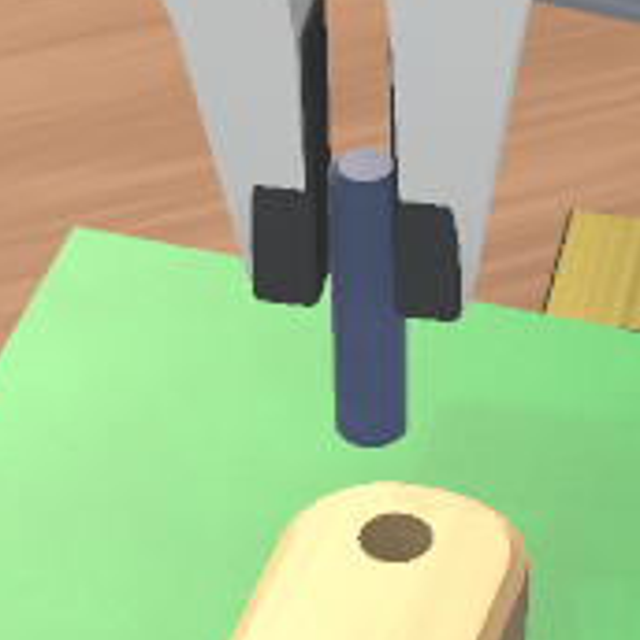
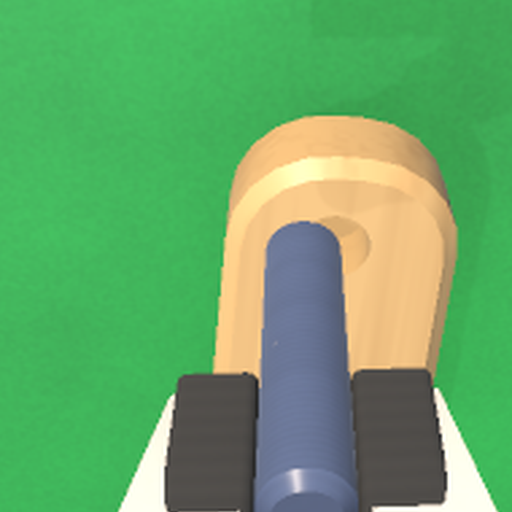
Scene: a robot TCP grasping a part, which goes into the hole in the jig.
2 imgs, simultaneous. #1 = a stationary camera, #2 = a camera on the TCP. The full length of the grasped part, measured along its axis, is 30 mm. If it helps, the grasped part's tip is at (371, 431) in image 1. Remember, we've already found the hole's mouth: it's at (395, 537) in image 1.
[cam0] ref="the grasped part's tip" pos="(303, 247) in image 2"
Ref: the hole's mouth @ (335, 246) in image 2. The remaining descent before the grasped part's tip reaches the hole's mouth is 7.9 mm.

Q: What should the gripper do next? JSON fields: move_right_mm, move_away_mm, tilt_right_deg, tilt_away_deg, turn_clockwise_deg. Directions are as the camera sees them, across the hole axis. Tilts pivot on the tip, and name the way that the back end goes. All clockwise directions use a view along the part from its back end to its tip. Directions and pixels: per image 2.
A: {"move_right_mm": 2.9, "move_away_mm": 5.2, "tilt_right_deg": 0, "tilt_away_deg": 0, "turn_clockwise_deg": 0}
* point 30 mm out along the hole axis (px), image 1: (392, 279)
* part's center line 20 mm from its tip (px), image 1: (367, 258)
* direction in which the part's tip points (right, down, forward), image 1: [-0.01, 0.71, 0.71]
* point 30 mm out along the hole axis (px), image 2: (350, 480)
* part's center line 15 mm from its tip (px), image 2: (304, 359)
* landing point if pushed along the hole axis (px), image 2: (302, 201)
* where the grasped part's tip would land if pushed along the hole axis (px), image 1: (373, 496)
